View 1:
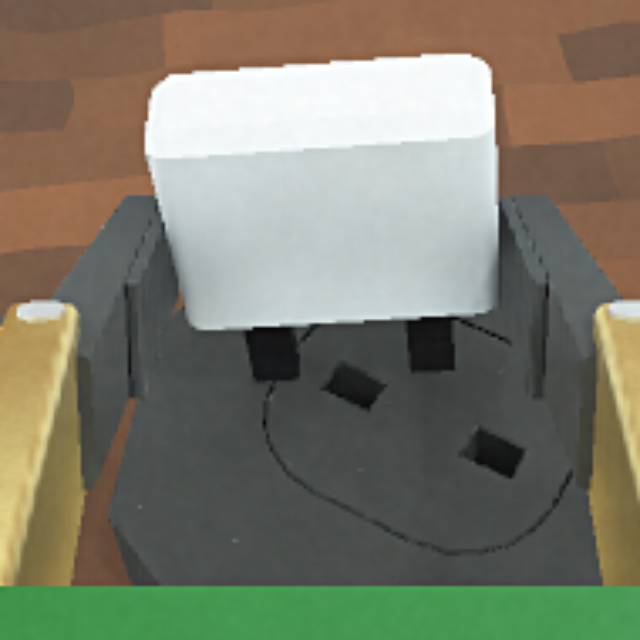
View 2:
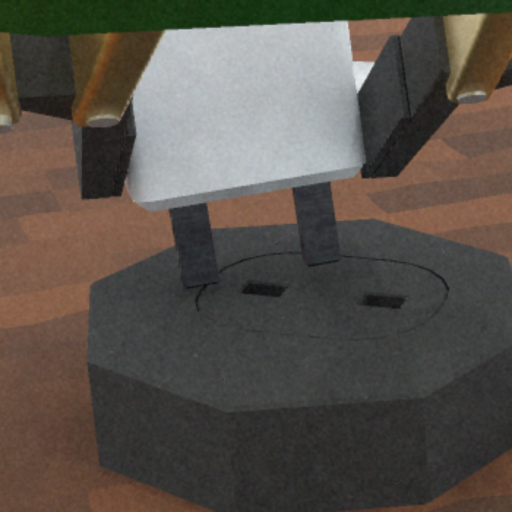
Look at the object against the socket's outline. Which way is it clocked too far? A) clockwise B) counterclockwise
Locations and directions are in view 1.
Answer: B
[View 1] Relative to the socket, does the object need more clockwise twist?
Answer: Yes.
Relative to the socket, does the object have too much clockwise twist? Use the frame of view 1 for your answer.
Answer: No.
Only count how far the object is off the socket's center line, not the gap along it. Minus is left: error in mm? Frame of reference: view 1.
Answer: -9.5 mm
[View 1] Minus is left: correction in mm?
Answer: 9.5 mm
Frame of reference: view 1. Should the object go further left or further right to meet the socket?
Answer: right
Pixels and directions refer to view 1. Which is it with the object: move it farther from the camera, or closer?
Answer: Move it closer to the camera, 6.9 mm.
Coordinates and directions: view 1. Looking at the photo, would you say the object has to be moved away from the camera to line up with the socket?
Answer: No
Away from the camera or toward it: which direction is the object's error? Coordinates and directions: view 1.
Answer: Away from the camera.
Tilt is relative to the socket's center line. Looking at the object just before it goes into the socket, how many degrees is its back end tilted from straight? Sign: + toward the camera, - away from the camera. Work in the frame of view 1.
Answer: -7.3°
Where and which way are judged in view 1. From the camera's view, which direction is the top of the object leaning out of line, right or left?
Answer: Left
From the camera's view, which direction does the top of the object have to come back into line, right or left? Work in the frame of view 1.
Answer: Right
